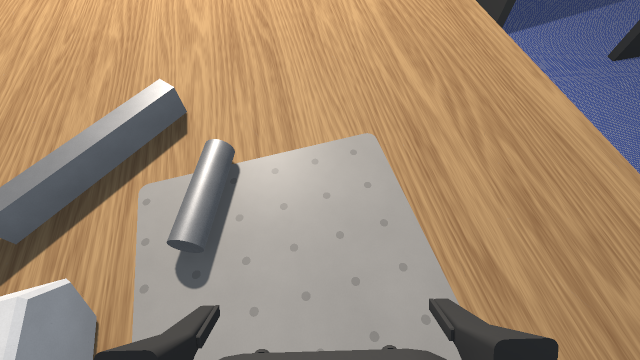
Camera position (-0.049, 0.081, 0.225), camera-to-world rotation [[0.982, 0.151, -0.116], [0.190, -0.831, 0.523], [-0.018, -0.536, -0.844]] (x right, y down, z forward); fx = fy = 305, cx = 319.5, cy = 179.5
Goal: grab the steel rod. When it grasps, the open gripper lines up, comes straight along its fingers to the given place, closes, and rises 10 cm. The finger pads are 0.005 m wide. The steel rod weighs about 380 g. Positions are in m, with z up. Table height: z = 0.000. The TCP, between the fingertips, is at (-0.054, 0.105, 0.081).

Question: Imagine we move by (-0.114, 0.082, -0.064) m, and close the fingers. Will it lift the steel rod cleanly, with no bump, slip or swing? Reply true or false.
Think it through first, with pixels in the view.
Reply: Open fingertips: (146, 187) and (261, 184)
Their height above the table: 0.017 m
Way in: clear.
The fingers overlap it by 0.014 m from their tips.
Width at the pads: 0.025 m
Once gripped, the pads press on it about 15° from head-on.
Weight: about 380 g
Center of mass: (204, 192)
The pads can hold that.
Answer: true

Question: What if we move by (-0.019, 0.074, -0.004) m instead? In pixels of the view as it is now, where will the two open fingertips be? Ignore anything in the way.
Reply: (237, 171) and (394, 167)

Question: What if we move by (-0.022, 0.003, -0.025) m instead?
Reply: (196, 303) and (371, 297)

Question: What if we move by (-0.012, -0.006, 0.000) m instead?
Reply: (188, 320) and (400, 313)

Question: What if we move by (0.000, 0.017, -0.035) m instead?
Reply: (249, 289) and (411, 284)

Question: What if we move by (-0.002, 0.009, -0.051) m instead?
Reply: (246, 309) and (400, 304)

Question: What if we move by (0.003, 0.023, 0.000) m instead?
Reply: (243, 260) and (435, 254)
